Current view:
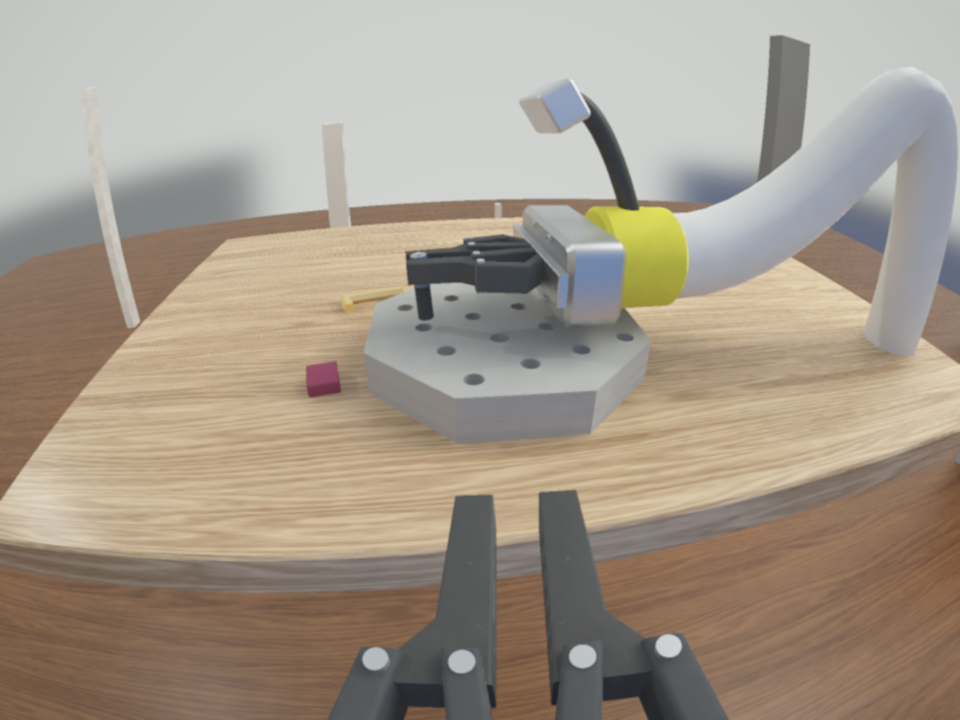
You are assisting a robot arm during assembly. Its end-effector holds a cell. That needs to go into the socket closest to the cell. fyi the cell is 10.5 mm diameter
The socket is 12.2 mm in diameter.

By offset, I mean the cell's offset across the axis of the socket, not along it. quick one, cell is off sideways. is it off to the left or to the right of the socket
to the right
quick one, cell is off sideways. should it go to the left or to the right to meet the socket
to the left
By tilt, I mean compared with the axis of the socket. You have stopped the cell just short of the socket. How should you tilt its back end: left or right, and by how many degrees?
Right, 4°
